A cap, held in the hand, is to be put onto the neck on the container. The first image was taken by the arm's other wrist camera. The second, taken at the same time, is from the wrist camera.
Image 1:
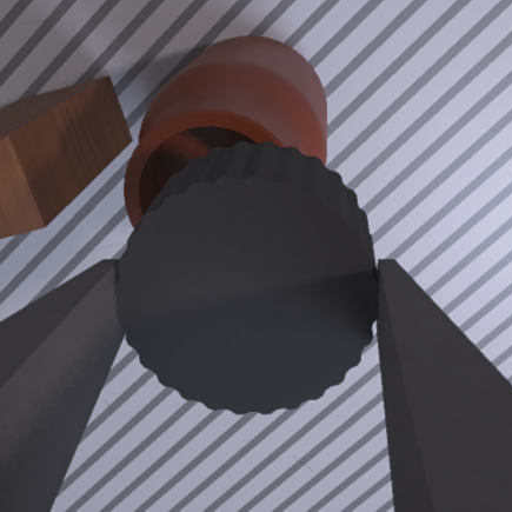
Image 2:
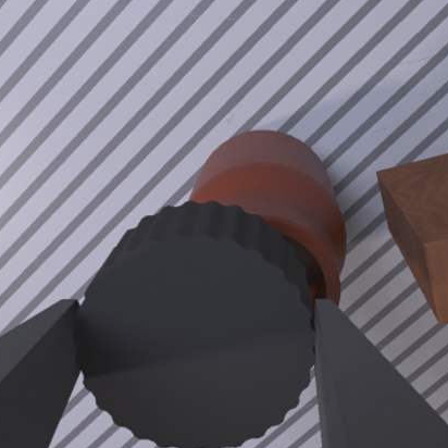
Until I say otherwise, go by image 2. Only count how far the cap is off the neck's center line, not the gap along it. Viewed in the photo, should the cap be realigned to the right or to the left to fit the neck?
Right
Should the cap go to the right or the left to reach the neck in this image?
The right
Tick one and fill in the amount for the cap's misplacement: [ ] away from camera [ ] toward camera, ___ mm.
Toward camera, 3.9 mm
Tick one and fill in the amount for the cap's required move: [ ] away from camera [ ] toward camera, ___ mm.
Away from camera, 3.9 mm
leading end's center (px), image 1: (259, 251)
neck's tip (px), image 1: (212, 198)
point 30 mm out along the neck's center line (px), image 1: (187, 251)
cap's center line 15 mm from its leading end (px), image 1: (251, 283)
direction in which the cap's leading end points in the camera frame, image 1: [0.00, -0.32, 0.95]
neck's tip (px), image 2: (260, 293)
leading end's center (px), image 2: (205, 301)
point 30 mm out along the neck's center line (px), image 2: (258, 352)
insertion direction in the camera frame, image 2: [0.00, -0.32, 0.95]
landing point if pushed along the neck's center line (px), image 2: (212, 272)
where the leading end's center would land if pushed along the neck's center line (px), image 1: (266, 221)
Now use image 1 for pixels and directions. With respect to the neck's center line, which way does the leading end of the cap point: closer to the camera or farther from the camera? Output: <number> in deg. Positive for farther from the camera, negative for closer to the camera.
0
